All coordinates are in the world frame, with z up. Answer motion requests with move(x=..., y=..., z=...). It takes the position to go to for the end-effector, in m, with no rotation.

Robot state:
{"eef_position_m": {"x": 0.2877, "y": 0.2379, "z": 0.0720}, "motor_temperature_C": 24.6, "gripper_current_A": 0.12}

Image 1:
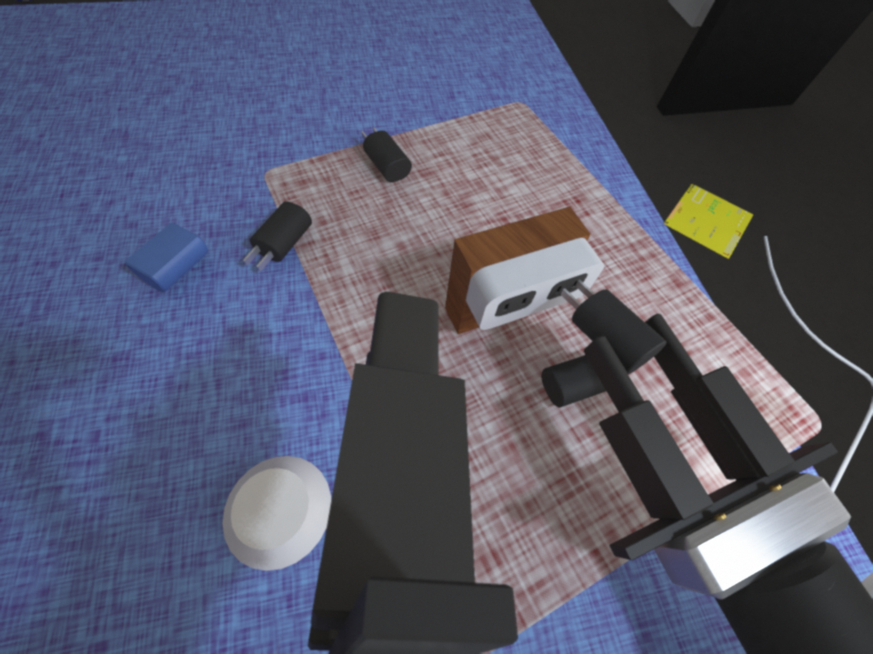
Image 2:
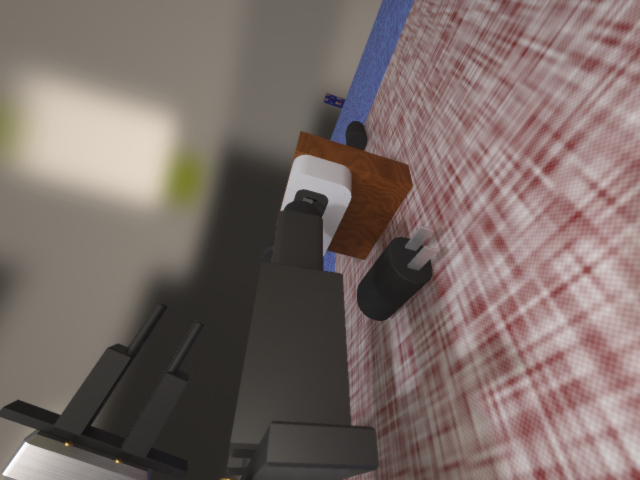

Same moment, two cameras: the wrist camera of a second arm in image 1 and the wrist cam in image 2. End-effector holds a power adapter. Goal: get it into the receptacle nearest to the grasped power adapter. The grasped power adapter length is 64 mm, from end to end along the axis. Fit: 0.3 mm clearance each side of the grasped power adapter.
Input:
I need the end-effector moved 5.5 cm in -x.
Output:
move(x=0.2327, y=0.2379, z=0.0720)
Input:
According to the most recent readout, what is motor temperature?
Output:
24.6 C
